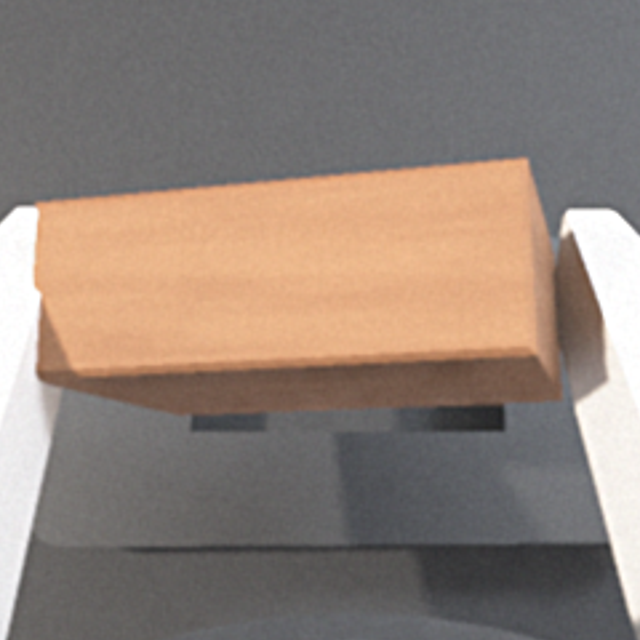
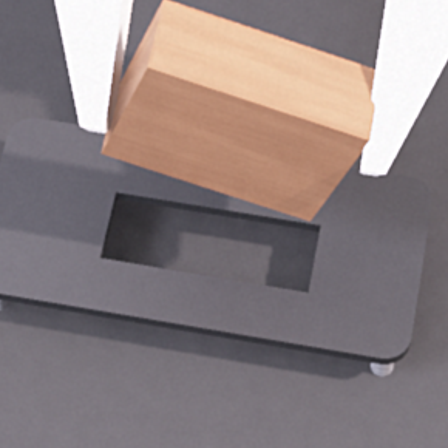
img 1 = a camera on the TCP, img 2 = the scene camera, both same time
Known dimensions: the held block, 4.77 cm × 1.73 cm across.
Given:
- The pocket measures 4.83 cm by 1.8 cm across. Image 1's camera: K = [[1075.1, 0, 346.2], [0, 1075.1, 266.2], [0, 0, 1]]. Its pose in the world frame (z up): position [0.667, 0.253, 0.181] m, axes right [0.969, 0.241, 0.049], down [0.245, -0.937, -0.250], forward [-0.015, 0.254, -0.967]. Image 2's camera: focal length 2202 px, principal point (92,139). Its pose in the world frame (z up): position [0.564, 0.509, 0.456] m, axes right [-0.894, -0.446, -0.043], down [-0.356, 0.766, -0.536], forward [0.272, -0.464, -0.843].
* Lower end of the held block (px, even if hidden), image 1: (362,338)
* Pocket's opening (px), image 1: (348,373)
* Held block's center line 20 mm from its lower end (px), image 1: (318,308)
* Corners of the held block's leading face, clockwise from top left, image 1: (188,287), (549,262), (557,396), (185,410)
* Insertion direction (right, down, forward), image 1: [-0.05, 0.25, 0.97]
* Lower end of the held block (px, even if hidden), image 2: (212,155)
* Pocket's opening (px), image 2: (210,241)
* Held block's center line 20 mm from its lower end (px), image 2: (240,110)
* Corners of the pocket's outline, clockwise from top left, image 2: (115,192), (320,225), (308,292), (99,258)
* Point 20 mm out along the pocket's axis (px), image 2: (210,197)
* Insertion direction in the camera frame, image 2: [0.04, 0.54, 0.84]
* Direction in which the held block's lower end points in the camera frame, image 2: [-0.25, 0.48, 0.84]
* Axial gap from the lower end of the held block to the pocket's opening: 35.5 mm
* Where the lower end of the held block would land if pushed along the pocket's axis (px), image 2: (212,237)
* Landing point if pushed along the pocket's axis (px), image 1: (348,381)
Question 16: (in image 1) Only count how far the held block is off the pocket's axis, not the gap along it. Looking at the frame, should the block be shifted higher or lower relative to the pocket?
Higher
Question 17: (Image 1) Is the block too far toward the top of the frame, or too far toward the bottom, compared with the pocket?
Too far toward the bottom
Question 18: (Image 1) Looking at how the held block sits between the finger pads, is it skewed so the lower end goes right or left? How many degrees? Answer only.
17° right
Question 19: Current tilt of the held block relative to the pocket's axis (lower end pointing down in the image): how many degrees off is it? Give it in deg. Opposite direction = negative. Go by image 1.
-1
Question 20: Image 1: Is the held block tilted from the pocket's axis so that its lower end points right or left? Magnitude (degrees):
17° right
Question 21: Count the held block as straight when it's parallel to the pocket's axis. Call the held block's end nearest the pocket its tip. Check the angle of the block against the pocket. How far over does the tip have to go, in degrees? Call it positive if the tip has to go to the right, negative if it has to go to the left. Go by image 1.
-17°
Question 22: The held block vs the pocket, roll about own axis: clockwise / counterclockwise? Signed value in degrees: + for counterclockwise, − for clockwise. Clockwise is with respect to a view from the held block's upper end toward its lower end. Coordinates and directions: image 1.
0
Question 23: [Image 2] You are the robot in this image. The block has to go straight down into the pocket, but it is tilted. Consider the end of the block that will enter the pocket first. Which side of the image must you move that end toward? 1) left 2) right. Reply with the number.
2
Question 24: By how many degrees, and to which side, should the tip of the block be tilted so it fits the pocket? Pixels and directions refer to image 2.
17° to the right
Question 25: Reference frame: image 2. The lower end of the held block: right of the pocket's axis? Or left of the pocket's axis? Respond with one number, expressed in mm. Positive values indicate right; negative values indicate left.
0.3
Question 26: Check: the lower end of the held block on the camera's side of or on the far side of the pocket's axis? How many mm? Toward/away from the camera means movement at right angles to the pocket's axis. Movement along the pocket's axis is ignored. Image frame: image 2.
1.1 mm to the far side
